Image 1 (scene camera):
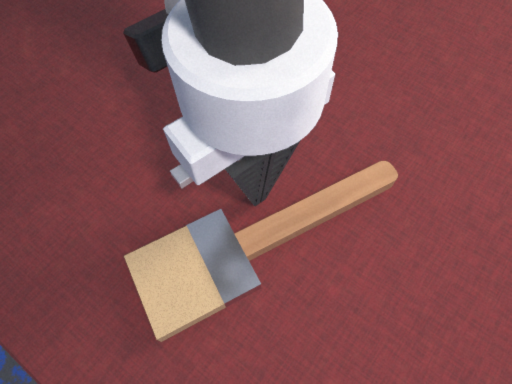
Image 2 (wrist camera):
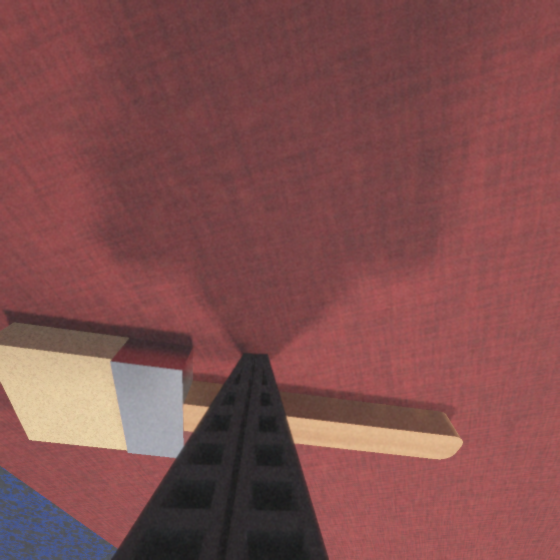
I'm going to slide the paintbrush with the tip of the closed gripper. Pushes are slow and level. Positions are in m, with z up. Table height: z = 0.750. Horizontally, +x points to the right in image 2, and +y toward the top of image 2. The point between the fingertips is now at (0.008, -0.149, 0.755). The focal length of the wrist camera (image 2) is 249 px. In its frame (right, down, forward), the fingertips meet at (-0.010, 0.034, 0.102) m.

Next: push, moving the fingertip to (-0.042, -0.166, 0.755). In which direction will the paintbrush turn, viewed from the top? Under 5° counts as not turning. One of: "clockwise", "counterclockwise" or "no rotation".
counterclockwise

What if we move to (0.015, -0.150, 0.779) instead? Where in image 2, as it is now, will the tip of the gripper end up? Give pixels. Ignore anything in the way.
(272, 422)
